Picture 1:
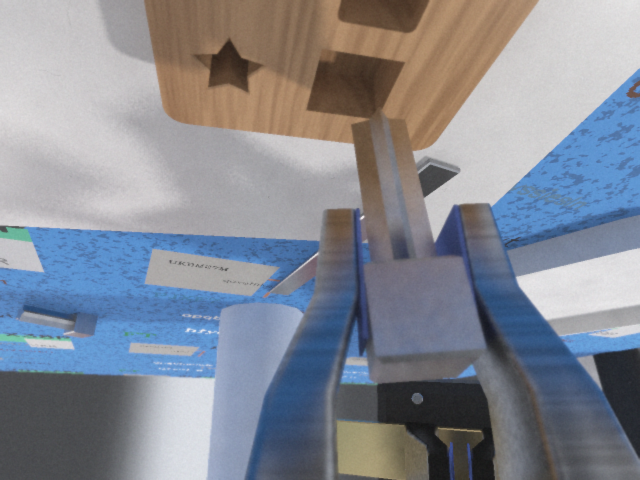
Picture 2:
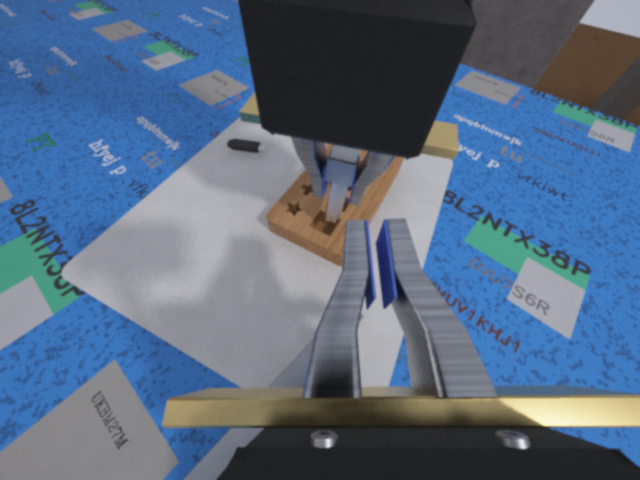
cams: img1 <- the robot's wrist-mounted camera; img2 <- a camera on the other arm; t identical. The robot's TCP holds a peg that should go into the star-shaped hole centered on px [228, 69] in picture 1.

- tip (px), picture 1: (377, 128)
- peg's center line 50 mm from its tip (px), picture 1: (414, 326)
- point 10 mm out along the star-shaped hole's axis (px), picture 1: (225, 102)
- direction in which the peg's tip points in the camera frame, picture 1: [-0.06, -0.86, 0.50]
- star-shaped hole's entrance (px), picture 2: (293, 208)
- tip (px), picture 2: (331, 217)
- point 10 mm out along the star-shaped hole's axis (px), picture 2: (293, 200)
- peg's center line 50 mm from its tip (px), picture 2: (342, 164)
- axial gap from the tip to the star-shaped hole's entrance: 11.5 mm
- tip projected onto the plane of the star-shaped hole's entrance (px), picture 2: (330, 225)
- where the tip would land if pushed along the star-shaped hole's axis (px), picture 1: (373, 92)
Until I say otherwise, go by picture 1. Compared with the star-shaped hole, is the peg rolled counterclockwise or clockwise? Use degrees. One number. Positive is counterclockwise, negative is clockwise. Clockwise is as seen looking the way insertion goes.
15
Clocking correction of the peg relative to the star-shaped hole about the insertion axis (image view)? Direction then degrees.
CW 15 deg
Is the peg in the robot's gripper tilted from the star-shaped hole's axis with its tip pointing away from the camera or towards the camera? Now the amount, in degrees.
away, 5 degrees
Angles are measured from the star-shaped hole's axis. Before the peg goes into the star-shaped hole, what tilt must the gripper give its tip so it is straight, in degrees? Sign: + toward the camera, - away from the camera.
+5°
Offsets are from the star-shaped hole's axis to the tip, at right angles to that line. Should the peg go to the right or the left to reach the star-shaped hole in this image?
The left
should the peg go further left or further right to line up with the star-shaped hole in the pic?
further left
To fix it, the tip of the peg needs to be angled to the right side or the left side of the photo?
It needs to be angled to the right side.
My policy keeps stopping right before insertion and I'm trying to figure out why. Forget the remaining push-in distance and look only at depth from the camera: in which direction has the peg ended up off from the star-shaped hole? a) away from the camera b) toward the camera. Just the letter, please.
a
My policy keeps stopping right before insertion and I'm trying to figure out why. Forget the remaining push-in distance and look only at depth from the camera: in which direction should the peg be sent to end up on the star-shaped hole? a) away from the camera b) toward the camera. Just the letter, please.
b
